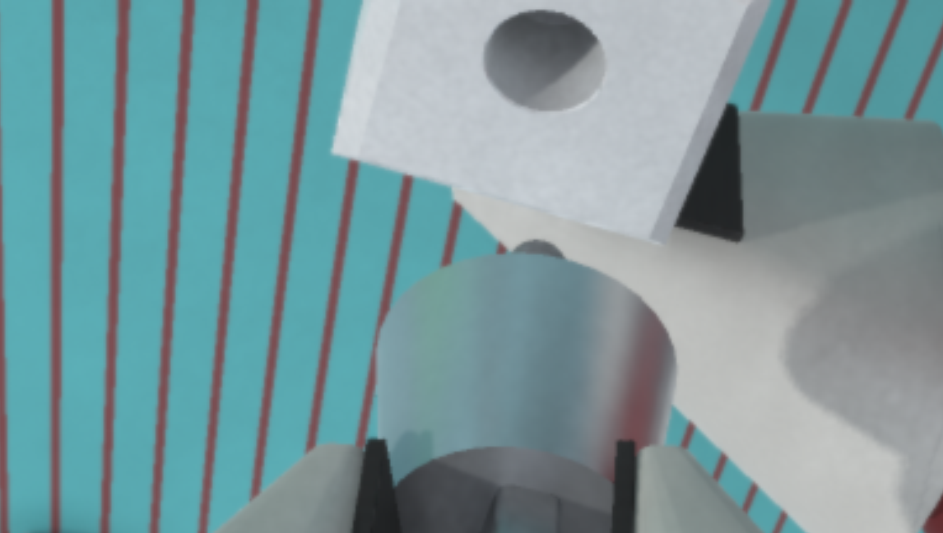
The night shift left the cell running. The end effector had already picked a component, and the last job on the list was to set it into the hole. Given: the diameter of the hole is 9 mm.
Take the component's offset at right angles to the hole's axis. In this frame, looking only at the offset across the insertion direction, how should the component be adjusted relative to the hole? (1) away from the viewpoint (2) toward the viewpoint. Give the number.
2
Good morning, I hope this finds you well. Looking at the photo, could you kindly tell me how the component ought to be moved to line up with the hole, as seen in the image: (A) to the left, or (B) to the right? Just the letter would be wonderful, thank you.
A
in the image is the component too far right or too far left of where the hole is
too far right
